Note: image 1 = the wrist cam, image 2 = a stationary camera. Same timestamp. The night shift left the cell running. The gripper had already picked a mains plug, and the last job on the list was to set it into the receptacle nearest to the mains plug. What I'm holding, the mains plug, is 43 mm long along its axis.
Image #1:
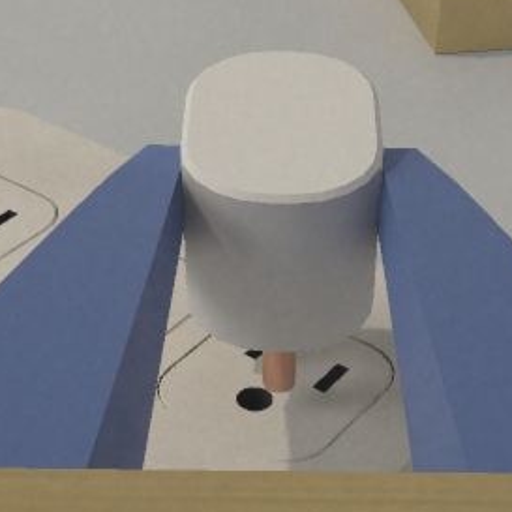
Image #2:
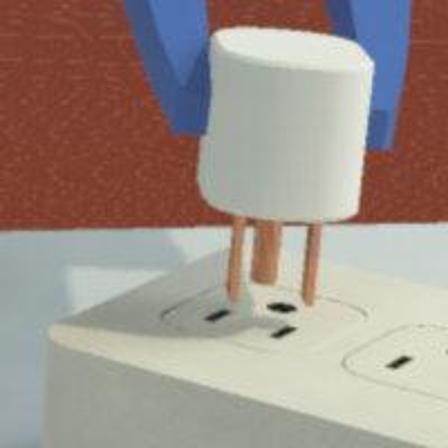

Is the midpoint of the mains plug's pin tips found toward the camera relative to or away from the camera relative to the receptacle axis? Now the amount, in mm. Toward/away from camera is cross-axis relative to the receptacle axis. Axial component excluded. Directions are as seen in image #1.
toward, 0.1 mm
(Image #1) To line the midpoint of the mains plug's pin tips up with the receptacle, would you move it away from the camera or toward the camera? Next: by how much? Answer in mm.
away, 0.1 mm
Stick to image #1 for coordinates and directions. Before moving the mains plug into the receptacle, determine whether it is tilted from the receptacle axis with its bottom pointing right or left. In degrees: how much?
right, 2°
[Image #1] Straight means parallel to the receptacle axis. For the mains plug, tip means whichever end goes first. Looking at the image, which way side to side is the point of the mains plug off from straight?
Right
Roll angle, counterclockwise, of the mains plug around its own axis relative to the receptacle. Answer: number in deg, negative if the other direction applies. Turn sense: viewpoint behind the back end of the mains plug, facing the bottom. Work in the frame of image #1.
35
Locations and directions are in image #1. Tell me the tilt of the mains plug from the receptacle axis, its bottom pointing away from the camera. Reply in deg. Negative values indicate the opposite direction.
4
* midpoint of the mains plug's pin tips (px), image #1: x=279, y=356
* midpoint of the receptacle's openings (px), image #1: x=277, y=378
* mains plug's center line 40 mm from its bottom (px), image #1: x=282, y=133
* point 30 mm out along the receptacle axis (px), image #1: x=286, y=213
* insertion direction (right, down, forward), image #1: [-0.05, 0.82, 0.57]
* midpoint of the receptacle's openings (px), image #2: x=265, y=316
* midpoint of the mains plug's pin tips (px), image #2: x=266, y=291
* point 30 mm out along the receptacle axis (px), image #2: x=278, y=147
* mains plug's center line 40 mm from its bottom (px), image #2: x=289, y=60
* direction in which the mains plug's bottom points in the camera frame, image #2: [-0.08, 0.97, 0.21]
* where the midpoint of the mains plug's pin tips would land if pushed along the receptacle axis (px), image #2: x=264, y=316
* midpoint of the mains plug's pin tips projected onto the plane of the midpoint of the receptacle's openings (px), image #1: x=278, y=379
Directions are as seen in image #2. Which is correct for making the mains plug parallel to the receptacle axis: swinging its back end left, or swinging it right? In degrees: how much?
left, 1°
